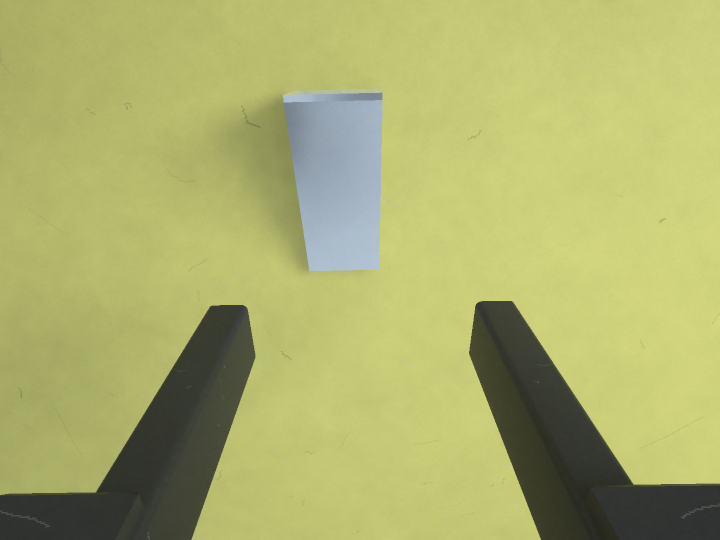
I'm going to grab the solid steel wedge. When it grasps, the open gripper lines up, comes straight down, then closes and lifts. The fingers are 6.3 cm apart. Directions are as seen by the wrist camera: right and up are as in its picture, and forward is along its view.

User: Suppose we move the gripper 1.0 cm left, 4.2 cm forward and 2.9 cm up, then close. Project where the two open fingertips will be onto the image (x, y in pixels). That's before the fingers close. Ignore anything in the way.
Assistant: (256, 242) and (417, 239)

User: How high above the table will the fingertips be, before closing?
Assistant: 0.8 cm

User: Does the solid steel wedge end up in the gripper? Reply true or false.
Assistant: true
